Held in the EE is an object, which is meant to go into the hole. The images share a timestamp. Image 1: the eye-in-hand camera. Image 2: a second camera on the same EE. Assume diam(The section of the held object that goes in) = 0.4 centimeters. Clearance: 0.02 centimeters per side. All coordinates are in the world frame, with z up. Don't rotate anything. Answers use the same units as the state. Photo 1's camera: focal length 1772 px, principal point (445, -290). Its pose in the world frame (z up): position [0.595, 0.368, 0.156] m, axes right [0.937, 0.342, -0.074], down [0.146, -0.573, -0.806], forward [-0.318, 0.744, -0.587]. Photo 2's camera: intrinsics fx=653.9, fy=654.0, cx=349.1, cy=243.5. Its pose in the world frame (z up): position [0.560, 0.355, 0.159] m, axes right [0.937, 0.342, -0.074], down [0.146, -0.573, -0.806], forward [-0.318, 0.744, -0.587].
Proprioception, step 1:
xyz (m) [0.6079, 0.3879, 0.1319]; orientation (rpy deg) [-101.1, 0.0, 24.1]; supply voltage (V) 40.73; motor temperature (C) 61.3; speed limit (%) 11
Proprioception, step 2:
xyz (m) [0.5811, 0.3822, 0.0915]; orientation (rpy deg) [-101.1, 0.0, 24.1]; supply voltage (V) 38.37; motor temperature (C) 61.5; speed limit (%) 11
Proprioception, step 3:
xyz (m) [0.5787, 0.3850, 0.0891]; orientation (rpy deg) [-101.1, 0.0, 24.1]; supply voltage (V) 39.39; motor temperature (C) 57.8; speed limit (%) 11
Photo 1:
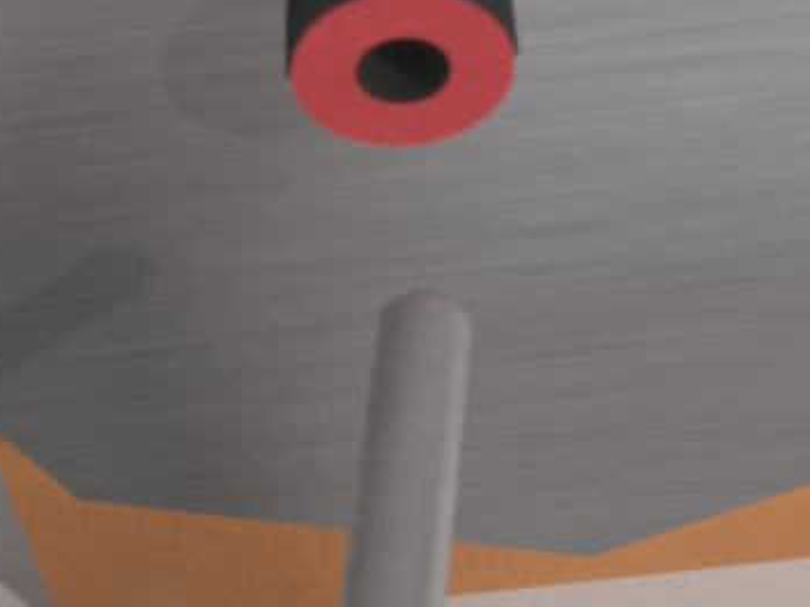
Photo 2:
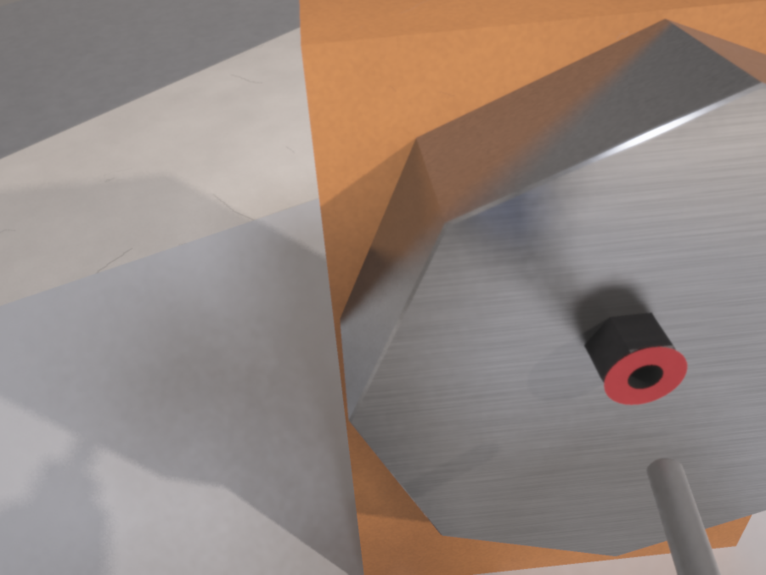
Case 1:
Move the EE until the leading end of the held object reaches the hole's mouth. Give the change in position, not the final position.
[-0.0032, 0.0069, 0.0068]
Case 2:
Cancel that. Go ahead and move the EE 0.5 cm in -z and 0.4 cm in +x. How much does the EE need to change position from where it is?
[0.0040, 0.0000, -0.0050]
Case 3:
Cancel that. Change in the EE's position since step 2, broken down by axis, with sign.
[-0.0024, 0.0028, -0.0024]
